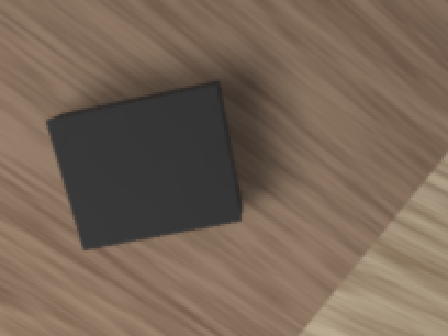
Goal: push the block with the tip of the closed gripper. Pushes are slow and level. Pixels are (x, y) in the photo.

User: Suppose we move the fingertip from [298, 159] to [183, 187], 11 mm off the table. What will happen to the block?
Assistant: It slides, and turns clockwise by about 15° (seen from above).
